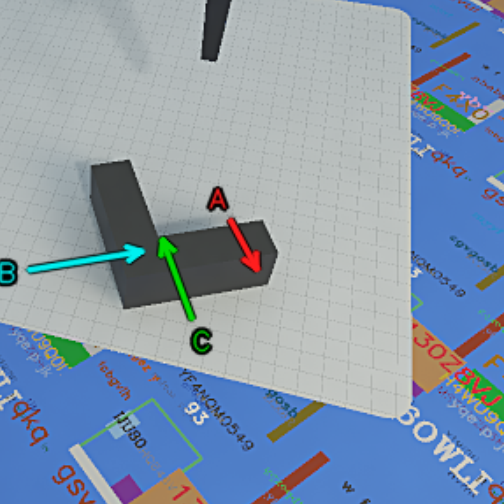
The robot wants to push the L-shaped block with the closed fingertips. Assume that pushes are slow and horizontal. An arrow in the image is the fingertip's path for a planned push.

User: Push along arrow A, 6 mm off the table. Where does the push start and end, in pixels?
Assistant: From (230, 220) to (256, 268)

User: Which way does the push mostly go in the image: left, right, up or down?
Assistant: down

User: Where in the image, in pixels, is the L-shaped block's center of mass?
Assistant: (162, 243)

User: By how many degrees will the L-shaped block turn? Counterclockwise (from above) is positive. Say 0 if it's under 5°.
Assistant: -22
